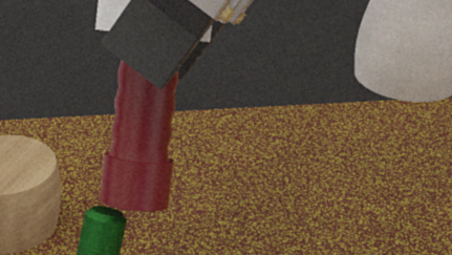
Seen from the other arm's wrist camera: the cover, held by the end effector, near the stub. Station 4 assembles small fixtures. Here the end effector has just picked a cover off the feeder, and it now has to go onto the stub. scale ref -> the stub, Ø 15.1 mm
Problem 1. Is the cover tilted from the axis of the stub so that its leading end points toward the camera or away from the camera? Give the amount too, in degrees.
2° toward

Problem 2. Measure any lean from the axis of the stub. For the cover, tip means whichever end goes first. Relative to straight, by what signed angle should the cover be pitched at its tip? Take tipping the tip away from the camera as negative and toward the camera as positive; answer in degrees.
-2°

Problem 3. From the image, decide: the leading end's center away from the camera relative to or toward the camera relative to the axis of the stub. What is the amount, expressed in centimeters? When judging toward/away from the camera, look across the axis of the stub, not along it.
0.2 cm away

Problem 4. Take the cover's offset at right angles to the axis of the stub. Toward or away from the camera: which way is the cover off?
Away from the camera

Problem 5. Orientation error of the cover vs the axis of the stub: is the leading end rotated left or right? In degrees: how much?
6° right

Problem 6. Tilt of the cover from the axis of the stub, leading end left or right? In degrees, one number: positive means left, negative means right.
-6

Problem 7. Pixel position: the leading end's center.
(133, 203)

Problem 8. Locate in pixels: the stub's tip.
(107, 210)

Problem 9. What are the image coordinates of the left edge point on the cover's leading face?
(99, 199)

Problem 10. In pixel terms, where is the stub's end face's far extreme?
(108, 206)

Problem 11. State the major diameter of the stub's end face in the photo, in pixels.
32

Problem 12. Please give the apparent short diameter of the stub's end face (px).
9

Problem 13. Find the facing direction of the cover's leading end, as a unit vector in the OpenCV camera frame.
[-0.11, 0.98, 0.14]

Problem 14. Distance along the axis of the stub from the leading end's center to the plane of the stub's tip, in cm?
0.4 cm

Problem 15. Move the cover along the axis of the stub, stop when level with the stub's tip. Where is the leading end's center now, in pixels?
(131, 214)
